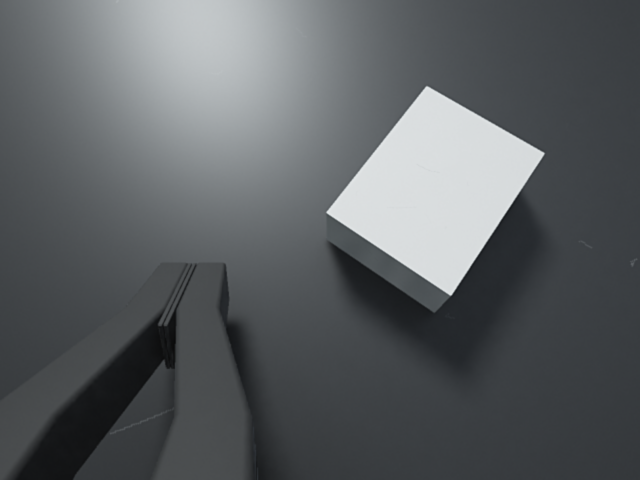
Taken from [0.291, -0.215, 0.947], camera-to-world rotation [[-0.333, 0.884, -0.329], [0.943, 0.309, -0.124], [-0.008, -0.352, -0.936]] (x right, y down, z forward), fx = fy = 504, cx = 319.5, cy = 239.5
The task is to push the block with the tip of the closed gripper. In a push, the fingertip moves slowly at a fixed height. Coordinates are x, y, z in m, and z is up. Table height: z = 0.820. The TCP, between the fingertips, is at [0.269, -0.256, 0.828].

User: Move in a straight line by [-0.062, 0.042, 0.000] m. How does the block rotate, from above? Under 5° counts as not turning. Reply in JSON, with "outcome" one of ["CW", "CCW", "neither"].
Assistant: {"outcome": "CW"}
